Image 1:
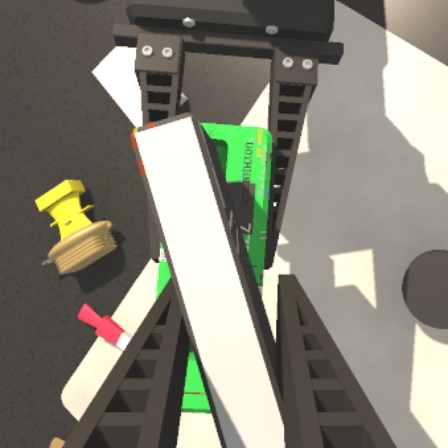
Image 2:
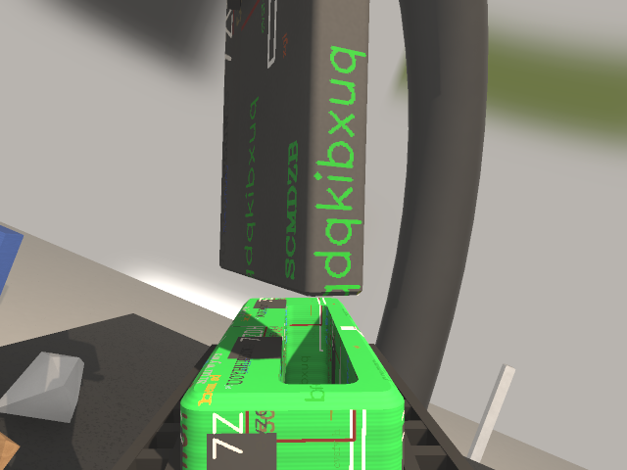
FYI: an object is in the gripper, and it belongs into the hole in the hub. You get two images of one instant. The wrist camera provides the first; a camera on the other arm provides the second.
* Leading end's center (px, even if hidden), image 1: (229, 254)
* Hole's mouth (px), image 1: (200, 247)
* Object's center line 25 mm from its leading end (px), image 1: (229, 266)
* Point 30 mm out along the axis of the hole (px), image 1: (197, 256)
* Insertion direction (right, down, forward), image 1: [-0.07, 0.10, 0.99]
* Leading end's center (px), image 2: (271, 277)
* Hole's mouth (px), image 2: (310, 331)
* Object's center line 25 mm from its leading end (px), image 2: (273, 182)
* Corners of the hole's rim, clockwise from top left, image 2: (286, 305), (326, 305), (360, 384), (277, 384)
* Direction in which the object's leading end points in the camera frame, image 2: [-0.03, 1.00, -0.01]
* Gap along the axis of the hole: 14.0 mm
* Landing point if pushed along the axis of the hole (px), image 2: (271, 331)
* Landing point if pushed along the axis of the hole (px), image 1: (229, 250)
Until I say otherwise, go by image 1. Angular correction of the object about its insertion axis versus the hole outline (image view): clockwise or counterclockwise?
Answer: clockwise
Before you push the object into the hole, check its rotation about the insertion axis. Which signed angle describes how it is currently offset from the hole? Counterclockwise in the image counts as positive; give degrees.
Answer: +21°
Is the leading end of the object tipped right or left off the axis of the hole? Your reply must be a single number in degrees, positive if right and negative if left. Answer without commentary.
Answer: +1
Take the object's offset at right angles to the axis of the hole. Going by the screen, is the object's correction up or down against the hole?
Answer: The correction is up on the screen.
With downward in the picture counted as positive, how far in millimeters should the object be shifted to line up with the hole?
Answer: -1.2 mm
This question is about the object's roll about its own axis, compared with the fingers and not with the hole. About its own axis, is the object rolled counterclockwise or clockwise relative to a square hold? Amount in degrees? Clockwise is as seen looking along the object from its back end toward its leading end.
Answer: 18 deg counterclockwise
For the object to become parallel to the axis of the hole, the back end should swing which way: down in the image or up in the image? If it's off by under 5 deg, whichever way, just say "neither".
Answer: neither
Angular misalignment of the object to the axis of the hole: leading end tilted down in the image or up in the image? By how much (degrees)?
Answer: 1 deg up
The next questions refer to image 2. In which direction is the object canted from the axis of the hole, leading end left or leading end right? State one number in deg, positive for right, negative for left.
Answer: -1
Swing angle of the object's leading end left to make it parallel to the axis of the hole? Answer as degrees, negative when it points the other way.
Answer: -1
